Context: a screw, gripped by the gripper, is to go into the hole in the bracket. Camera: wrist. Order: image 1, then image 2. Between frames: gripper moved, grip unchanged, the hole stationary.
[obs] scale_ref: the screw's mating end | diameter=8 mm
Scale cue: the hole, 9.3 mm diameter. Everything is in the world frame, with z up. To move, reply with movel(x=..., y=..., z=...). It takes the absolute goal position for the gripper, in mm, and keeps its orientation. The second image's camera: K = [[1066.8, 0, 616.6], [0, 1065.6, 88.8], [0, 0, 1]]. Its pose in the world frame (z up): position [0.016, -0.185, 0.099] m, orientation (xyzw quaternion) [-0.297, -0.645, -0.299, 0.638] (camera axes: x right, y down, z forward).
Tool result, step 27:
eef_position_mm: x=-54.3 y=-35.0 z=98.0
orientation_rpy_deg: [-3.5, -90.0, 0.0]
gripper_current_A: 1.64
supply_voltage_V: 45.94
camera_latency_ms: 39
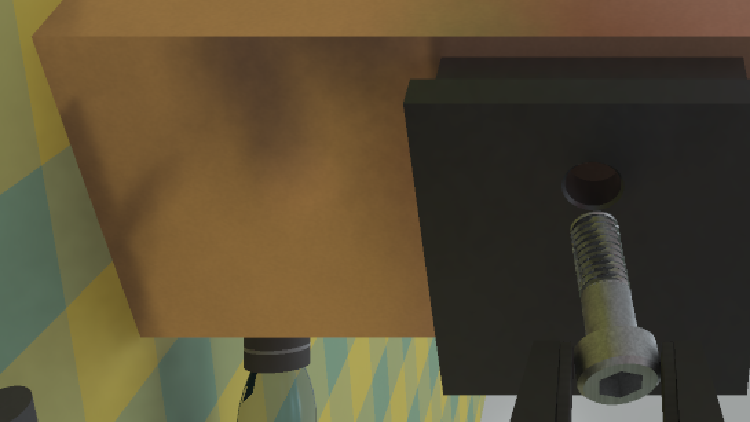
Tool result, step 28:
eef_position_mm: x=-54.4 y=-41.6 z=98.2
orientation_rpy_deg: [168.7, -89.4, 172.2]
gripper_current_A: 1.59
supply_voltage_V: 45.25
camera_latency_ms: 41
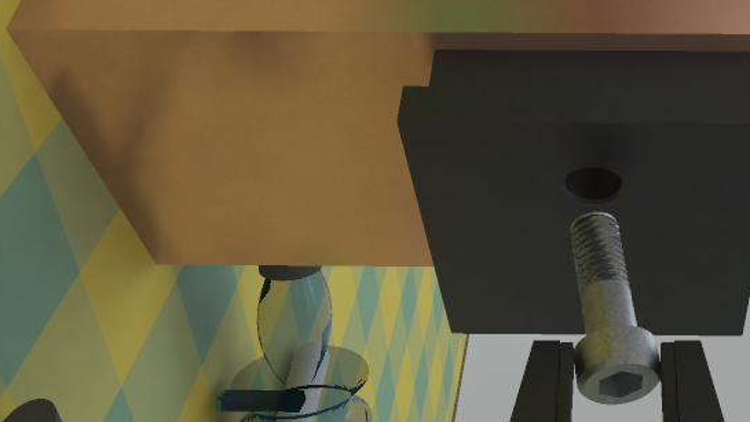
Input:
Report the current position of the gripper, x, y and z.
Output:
x=-54.4 y=-41.6 z=98.2
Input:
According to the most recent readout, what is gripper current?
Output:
1.59 A
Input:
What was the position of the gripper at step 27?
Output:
x=-54.3 y=-35.0 z=98.0
